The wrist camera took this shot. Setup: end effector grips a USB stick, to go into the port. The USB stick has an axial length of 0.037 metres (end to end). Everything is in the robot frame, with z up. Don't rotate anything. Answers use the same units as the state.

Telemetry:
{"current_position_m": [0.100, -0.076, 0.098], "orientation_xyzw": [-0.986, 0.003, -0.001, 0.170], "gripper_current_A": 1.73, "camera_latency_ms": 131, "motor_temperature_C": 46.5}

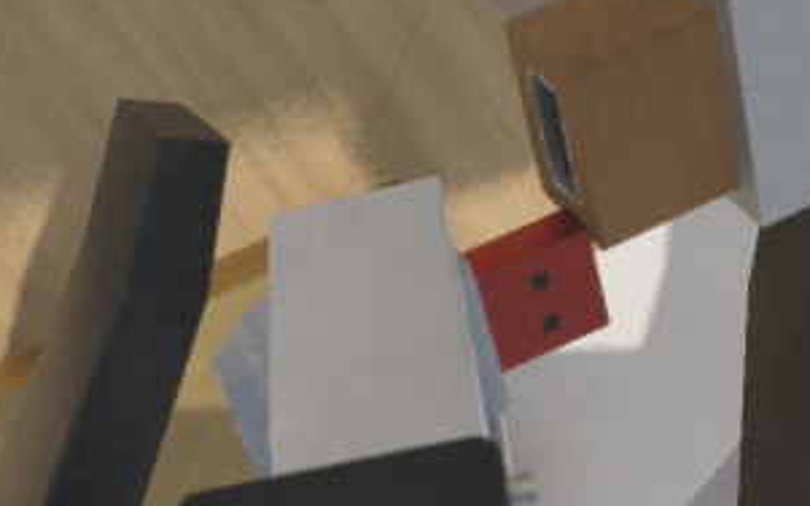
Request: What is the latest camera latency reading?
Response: 131 ms
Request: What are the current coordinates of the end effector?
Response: [0.100, -0.076, 0.098]
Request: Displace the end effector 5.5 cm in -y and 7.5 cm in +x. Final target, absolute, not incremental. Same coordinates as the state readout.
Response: [0.175, -0.131, 0.098]
